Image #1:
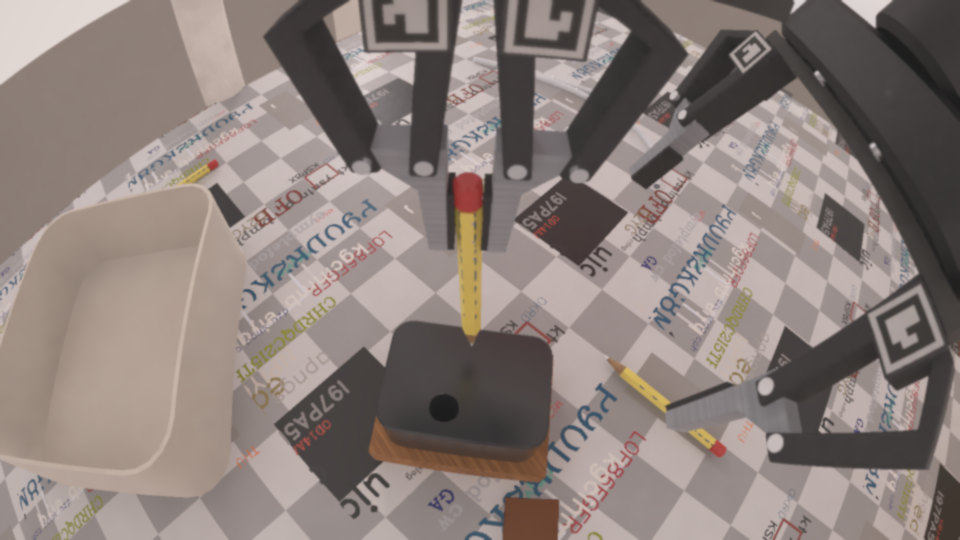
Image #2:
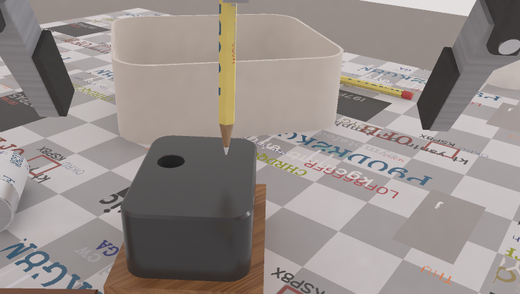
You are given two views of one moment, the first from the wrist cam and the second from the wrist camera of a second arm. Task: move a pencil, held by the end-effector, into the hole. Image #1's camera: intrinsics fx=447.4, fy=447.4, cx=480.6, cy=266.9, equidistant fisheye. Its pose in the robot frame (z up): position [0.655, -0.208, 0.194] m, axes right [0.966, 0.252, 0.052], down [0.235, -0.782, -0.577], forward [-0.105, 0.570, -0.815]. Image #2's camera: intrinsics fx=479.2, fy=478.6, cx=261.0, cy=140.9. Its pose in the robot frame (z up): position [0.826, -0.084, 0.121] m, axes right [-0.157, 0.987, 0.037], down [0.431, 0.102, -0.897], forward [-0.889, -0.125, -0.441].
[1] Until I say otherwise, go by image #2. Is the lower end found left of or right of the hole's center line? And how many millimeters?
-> 25.4 mm right
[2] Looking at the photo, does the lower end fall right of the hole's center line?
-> yes
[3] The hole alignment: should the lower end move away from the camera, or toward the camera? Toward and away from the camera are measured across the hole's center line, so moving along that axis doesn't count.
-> away
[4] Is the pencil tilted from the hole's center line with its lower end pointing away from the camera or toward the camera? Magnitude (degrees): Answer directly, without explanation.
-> 3° toward
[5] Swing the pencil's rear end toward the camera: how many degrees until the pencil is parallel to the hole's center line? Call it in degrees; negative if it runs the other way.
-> 3
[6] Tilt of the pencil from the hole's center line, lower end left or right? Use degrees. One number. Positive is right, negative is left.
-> -1
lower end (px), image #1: [471, 344]
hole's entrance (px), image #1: [444, 407]
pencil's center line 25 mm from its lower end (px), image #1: [471, 316]
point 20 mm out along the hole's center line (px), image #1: [442, 392]
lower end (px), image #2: [226, 154]
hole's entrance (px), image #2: [170, 161]
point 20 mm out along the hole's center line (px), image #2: [168, 122]
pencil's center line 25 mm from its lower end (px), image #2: [226, 102]
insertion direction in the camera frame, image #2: [-0.04, 0.90, 0.44]
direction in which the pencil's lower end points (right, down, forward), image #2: [-0.04, 0.92, 0.40]
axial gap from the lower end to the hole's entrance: 9.1 mm
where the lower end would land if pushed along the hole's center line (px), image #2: [226, 171]
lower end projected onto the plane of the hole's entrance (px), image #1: [471, 353]
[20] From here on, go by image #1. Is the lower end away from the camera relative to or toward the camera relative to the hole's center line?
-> away
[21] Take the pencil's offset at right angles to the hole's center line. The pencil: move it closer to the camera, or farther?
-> Closer
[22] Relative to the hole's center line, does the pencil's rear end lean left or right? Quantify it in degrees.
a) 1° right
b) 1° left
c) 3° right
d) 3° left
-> d
